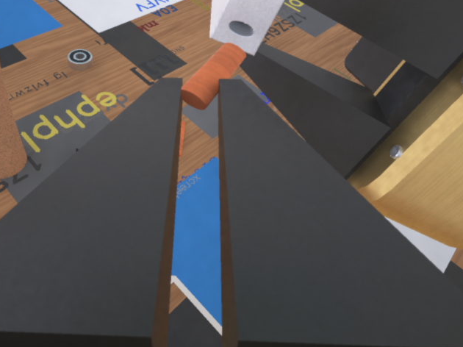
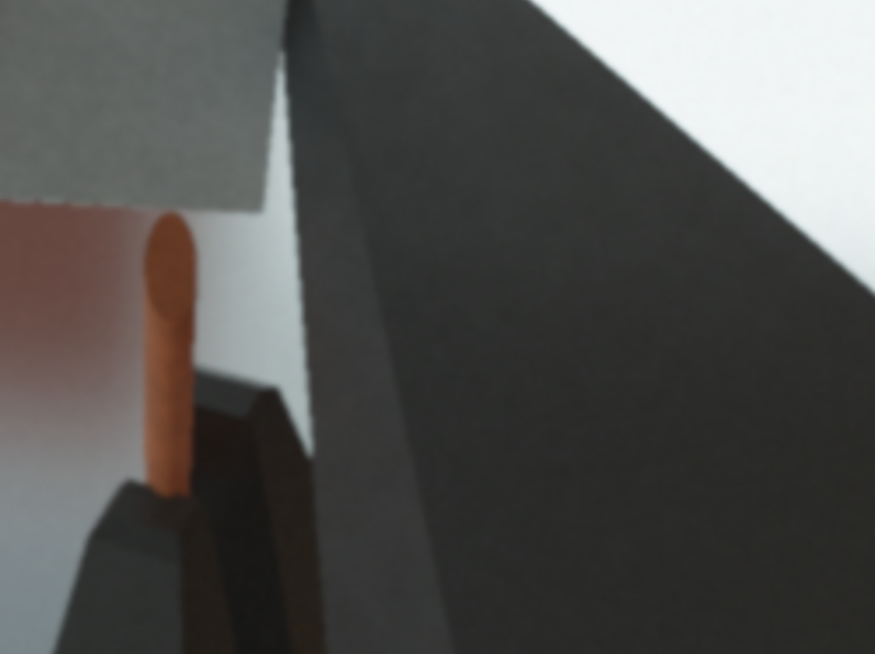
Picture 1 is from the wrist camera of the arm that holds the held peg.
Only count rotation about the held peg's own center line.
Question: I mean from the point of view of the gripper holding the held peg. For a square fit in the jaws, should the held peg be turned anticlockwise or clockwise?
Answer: Anticlockwise
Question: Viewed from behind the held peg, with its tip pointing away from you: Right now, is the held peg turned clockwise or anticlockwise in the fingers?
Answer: Clockwise
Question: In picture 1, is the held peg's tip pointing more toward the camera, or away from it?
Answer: Away
